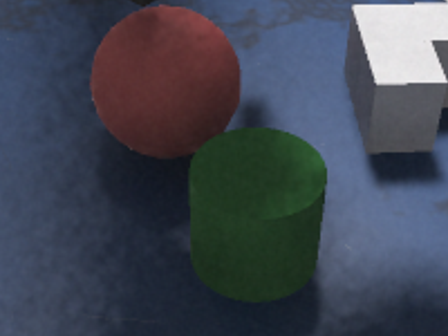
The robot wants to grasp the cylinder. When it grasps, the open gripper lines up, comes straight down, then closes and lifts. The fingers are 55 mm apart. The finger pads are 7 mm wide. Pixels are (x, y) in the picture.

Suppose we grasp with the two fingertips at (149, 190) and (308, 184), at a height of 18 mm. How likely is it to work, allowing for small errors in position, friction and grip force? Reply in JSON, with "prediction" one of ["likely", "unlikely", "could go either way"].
{"prediction": "could go either way"}
